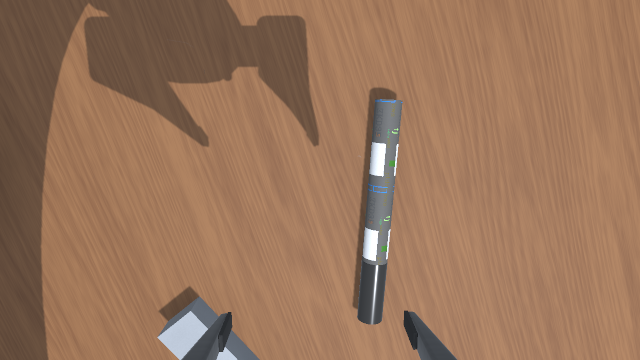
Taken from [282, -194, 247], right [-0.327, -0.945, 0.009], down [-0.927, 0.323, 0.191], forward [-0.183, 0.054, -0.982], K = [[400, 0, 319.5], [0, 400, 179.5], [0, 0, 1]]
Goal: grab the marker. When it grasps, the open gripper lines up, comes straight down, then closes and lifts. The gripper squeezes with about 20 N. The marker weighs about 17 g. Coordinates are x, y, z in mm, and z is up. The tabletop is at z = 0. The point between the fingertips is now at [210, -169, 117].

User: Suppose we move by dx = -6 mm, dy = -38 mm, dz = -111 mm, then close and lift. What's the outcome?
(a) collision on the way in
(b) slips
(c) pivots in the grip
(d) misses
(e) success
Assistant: e

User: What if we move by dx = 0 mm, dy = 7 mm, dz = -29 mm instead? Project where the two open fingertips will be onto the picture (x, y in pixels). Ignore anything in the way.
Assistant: [230, 288] and [373, 287]

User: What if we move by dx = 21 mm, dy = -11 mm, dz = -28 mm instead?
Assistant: [253, 231] and [401, 230]

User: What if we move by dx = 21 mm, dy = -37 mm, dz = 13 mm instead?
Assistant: [309, 245] and [506, 244]

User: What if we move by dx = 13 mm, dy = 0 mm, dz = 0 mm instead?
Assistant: [218, 286] and [392, 285]
